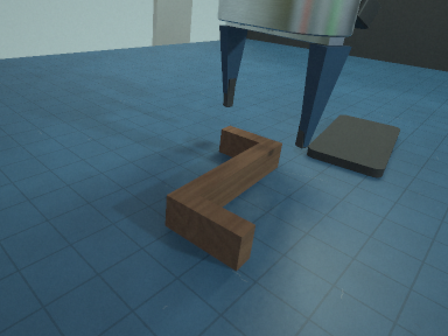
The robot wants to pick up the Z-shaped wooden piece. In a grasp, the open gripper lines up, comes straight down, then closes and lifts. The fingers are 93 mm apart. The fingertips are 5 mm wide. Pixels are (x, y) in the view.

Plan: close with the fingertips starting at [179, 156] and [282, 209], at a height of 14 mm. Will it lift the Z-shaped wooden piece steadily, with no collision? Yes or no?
Yes
